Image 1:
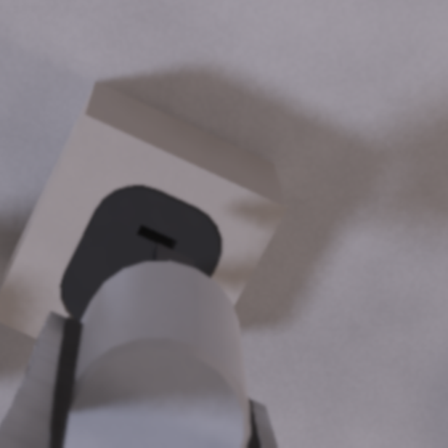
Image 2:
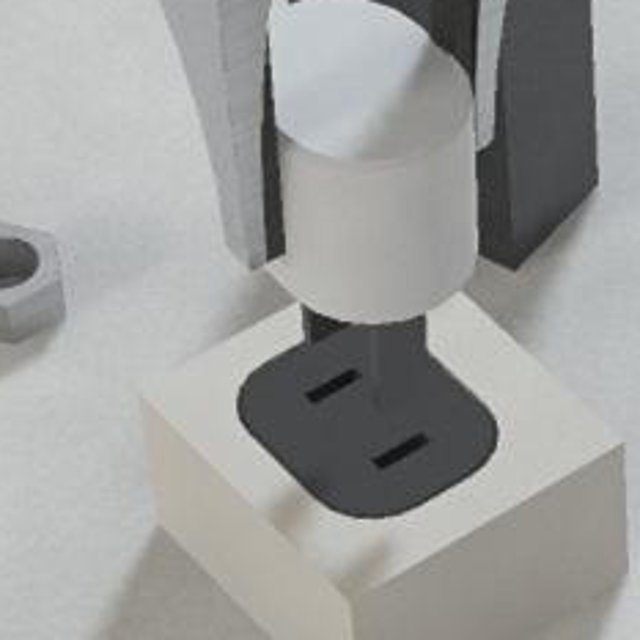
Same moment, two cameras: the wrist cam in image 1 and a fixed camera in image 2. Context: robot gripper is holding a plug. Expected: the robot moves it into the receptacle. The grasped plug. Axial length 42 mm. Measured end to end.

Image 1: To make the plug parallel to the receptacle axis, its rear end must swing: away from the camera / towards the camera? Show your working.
If it were straight, the plug would be seen about 27° from end-on
It's seen about 25° from end-on
Its rear end leans 27 - 25 = 2° towards the camera, so its tip points away from the camera
Final answer: away

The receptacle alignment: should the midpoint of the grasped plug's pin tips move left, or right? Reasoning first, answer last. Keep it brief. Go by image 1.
Tip at (155, 289), receptacle at (140, 269)
Gap along the axis ≈ 12.0 mm
Pushed straight in, it lands at (157, 256)
Its miss has a component of 15.8 px right
Scale that way ≈ 5.95 px/mm
Offset = 15.8 / 5.95 = 2.7 mm
Final answer: left

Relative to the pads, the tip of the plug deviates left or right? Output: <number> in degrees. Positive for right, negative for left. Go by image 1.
+1

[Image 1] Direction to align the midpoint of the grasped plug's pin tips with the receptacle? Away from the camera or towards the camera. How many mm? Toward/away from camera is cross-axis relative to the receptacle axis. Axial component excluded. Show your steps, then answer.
Image 1: tip at (155, 289), receptacle at (140, 269)
Image 2: tip at (366, 365), receptacle at (367, 418)
Let g be the gap along the axis, d the offset away from image 1's camera, and s the offset to the right in image 1
s ≈ 2.7 mm
In image 1 it looks 2.9 mm out along the axis: 0.43 g + 0.9 d - 0.02 s = 2.9
In image 2 it looks 5.6 mm out along the axis: 0.69 g + 0.43 d - 0.59 s = 5.6
Solving: g = 11.9 mm, d = -2.4 mm
Final answer: 2.4 mm away

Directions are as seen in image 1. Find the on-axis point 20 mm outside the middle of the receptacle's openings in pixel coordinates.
(136, 328)

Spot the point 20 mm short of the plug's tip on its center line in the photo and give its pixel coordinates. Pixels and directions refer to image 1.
(152, 352)

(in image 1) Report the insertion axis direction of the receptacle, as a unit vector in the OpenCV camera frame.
[0.02, -0.23, 0.97]

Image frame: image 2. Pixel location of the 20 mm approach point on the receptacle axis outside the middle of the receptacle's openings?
(353, 289)

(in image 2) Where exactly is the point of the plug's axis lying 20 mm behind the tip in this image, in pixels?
(358, 232)

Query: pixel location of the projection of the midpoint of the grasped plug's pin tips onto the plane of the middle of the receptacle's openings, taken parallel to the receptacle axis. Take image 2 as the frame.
(374, 441)

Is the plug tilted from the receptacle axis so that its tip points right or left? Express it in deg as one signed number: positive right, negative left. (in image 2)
-2

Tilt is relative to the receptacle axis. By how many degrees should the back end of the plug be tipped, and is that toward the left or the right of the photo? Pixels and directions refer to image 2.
2°, toward the left.
